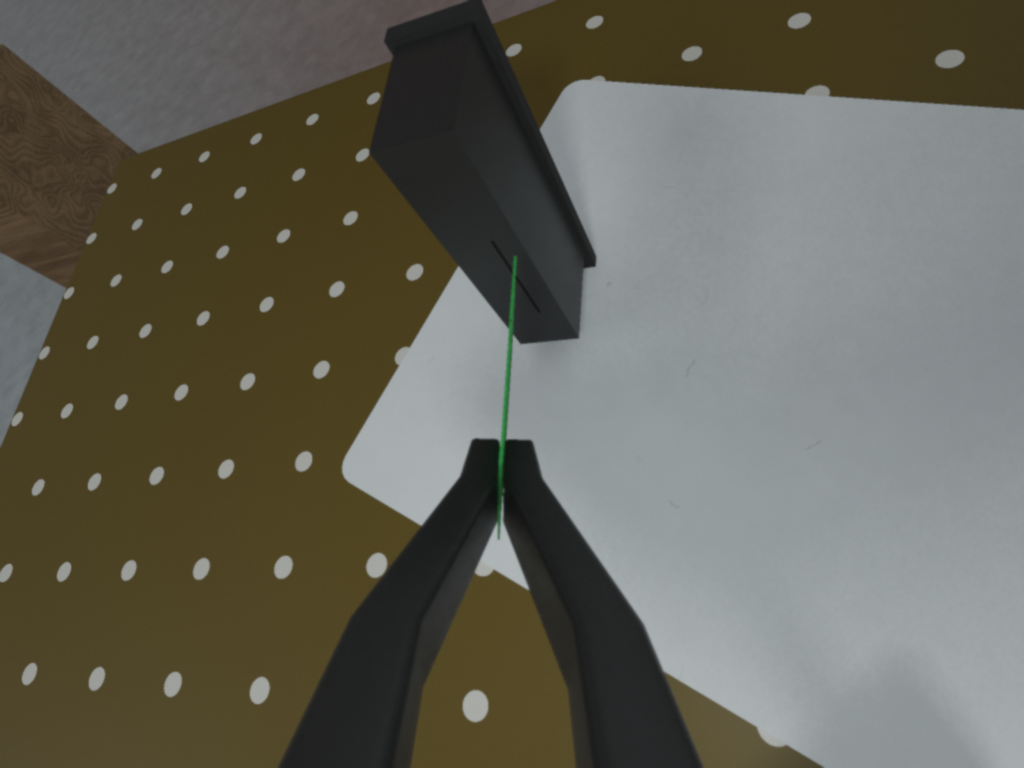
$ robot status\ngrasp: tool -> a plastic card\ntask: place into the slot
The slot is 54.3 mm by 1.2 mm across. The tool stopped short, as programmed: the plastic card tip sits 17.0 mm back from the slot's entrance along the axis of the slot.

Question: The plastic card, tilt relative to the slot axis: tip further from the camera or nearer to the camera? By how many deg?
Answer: 13 degrees further
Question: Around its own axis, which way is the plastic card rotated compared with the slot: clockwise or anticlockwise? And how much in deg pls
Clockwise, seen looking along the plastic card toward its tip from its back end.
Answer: 23 degrees clockwise
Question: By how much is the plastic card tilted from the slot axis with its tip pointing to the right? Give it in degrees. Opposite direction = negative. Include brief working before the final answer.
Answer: Tip at (513, 307)
50 mm back along its center line: (505, 411)
If it were straight, that would be at (499, 425)
The difference has a component of 4.4 px to the right
At about 2.8 px/mm, that's 4.4 / 2.8 = 1.6 mm
Its back end leans asin(1.6 / 50) = 2° that way, so its tip points to the left
Answer: -2
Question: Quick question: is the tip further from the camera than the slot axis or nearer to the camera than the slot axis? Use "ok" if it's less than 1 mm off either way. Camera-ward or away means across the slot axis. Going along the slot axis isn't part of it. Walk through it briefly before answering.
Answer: Tip at (513, 307), slot at (517, 279)
Gap along the axis ≈ 17.0 mm
Pushed straight in, it lands at (517, 271)
Its miss has a component of 8.2 px nearer to the camera
Scale that way ≈ 1.36 px/mm
Offset = 8.2 / 1.36 = 6.0 mm
Answer: Nearer
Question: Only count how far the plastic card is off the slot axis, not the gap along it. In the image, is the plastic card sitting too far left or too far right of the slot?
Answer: Left
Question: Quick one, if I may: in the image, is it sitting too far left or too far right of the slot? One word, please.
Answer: left
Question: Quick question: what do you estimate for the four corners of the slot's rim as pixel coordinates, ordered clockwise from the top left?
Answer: (491, 242), (494, 242), (540, 311), (537, 311)
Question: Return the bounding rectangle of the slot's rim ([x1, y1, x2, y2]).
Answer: [491, 242, 540, 311]
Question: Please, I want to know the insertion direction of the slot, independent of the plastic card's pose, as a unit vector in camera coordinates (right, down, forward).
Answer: [0.10, -0.91, 0.40]
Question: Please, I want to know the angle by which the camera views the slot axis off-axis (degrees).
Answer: 57
